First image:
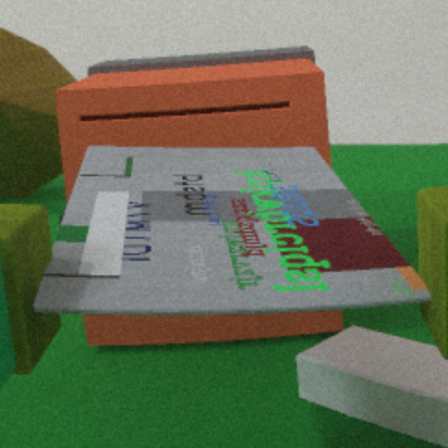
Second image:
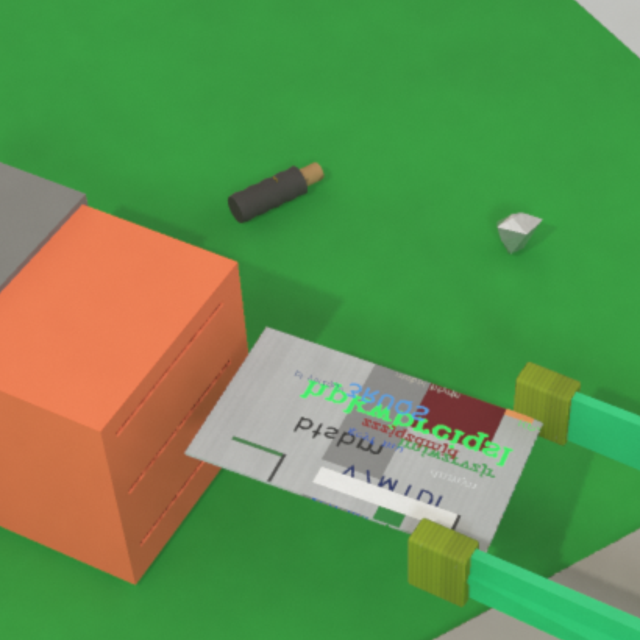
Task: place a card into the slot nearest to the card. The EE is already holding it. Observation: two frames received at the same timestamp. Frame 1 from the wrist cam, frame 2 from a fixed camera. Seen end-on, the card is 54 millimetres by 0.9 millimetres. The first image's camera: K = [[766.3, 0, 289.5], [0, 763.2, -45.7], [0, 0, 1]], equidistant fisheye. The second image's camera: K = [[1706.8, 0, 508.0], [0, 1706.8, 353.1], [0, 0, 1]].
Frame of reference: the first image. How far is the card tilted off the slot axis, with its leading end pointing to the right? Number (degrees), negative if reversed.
-7
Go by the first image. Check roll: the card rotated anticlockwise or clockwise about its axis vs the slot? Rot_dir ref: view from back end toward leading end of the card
clockwise
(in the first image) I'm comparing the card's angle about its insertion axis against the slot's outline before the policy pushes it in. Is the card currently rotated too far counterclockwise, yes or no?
No.
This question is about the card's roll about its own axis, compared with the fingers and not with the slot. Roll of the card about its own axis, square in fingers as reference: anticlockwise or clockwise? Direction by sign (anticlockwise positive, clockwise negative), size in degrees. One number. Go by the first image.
-5
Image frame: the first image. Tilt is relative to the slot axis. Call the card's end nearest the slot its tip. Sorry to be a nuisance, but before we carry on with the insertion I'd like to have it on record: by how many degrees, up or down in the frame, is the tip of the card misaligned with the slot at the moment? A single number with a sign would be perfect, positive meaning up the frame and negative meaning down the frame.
+4°
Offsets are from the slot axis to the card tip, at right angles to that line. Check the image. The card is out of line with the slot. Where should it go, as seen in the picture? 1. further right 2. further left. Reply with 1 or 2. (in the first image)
2
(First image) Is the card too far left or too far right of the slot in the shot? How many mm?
Right, 5.4 mm
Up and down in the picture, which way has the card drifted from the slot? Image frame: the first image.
Down
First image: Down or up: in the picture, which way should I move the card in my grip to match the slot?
up
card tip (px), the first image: (201, 149)
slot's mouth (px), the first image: (183, 113)
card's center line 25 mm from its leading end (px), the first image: (208, 179)
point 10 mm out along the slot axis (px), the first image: (180, 118)
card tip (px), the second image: (227, 388)
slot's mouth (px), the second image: (172, 365)
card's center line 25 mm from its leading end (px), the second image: (309, 416)
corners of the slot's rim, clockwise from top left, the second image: (220, 302), (221, 306), (119, 433), (119, 430)
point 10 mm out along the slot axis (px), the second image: (202, 378)
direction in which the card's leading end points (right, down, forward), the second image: [-0.94, -0.32, 0.12]
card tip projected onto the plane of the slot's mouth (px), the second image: (184, 371)
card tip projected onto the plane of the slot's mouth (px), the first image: (205, 139)
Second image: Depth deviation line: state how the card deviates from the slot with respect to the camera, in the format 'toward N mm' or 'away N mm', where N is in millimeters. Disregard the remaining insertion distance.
away 8.7 mm
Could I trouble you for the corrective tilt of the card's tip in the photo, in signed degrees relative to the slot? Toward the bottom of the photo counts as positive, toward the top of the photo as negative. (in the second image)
-2°
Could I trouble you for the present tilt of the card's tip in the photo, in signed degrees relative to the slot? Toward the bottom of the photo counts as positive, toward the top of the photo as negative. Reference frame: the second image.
+2°
